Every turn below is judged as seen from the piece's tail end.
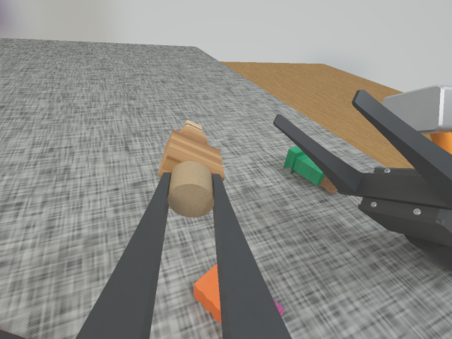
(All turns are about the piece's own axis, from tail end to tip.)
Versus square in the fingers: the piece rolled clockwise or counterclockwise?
Clockwise
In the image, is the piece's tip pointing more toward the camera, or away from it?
Away
